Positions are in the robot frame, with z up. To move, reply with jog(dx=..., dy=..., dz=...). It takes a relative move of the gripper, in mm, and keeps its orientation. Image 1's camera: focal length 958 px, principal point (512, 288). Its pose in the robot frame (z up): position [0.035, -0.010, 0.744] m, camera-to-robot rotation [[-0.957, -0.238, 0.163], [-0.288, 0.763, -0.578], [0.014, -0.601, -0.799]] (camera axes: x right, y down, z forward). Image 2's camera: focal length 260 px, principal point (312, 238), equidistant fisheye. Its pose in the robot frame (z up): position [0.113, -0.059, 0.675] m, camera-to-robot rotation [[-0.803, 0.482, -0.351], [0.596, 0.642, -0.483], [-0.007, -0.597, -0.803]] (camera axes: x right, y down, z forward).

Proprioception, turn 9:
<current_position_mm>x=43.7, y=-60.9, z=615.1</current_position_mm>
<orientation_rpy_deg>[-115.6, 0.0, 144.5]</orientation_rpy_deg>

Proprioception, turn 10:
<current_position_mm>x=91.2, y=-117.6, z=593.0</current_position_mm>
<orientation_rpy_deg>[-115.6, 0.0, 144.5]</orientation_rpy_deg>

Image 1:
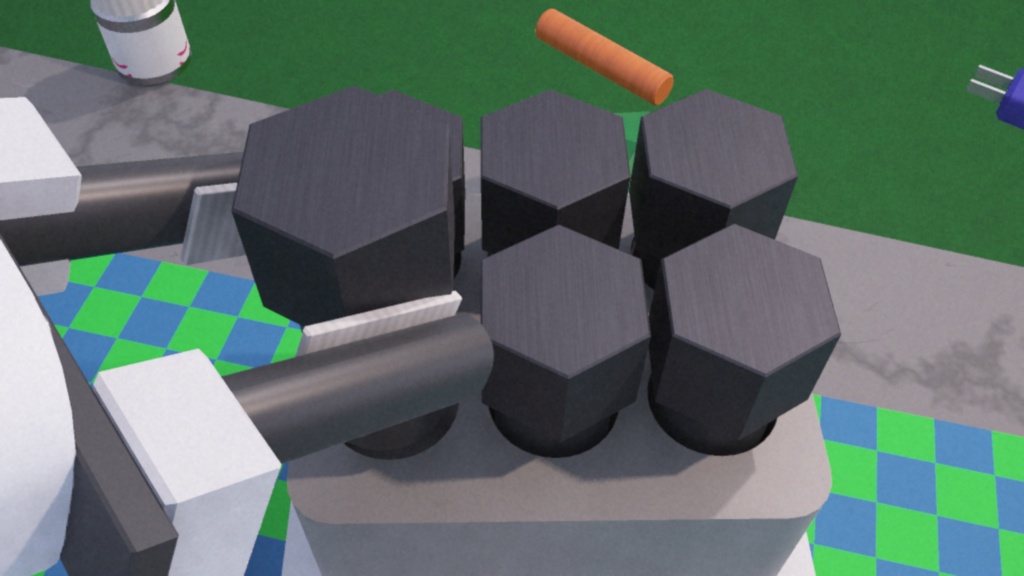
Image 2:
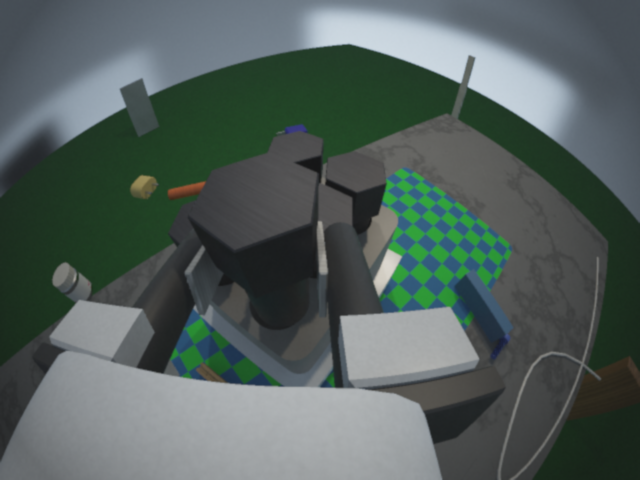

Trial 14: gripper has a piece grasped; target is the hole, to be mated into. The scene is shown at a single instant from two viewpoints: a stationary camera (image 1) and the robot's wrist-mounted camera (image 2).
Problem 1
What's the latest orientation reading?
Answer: [-115.6, 0.0, 144.5]
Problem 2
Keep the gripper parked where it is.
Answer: jog(dx=0.0, dy=0.0, dz=0.0)
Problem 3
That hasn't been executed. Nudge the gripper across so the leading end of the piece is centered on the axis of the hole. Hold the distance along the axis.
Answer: jog(dx=1.2, dy=-5.2, dz=0.0)
